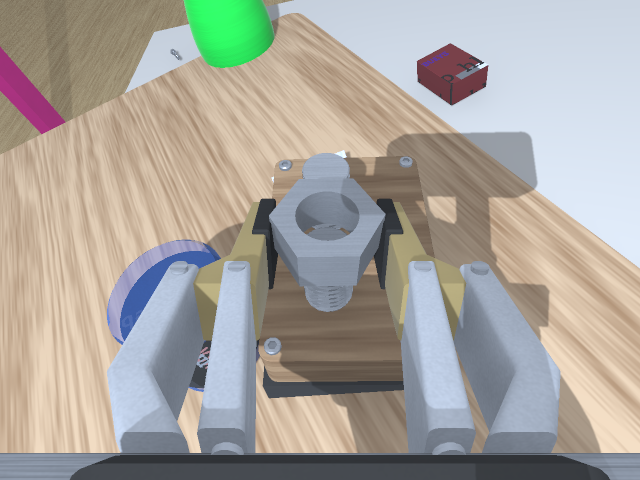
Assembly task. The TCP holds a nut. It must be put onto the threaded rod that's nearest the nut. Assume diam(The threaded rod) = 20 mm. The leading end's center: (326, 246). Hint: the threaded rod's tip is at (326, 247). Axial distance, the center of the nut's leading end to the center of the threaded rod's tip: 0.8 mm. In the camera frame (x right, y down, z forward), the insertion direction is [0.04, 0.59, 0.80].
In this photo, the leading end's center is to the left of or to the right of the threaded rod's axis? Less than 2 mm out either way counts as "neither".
neither
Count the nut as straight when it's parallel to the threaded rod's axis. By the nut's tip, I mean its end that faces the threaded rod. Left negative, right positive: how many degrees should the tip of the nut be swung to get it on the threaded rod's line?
2°
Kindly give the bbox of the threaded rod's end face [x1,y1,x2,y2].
[301, 227, 352, 269]
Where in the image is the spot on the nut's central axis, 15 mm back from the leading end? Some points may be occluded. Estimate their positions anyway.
(327, 219)
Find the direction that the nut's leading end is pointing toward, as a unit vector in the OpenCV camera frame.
[0.01, 0.61, 0.80]
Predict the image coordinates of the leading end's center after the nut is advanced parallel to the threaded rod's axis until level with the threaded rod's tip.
(326, 247)
